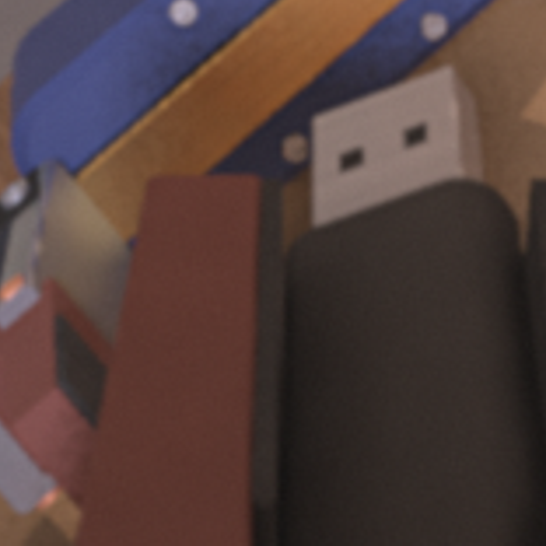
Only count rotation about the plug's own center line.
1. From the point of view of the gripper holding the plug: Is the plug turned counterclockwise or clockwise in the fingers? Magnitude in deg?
27.9° counterclockwise
